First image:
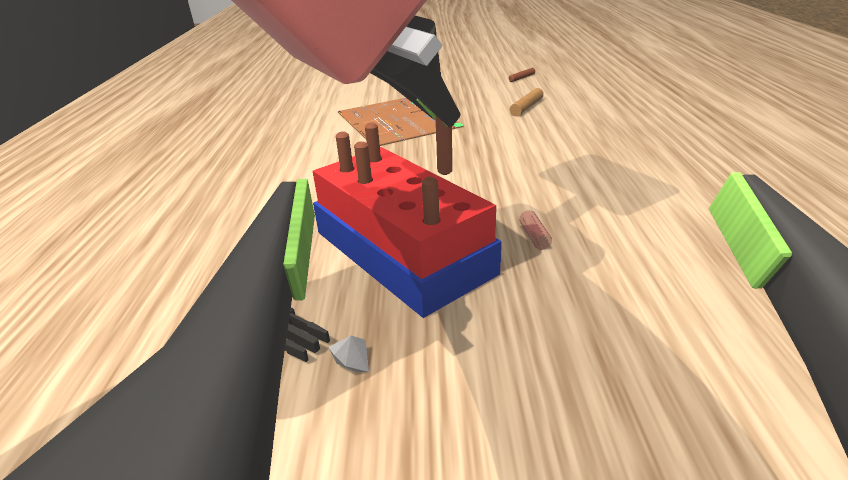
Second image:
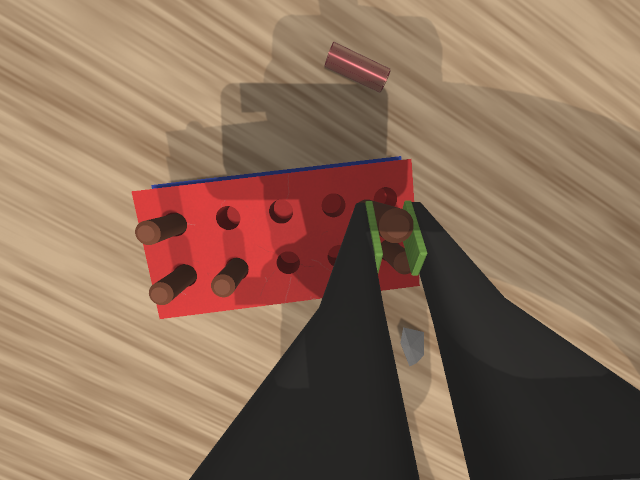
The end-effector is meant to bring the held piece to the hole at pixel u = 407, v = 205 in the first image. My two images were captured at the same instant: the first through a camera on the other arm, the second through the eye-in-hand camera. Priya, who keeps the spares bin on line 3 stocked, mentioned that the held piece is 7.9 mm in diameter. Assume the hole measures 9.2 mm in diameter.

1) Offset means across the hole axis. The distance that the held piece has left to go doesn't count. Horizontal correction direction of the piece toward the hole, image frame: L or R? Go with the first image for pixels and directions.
L

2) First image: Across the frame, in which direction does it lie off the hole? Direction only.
right

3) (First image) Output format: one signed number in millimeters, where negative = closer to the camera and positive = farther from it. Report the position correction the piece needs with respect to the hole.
-4

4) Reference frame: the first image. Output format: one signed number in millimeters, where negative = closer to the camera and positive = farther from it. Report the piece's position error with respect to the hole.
4

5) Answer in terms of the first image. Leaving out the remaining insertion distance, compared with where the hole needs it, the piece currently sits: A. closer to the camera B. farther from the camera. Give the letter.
B
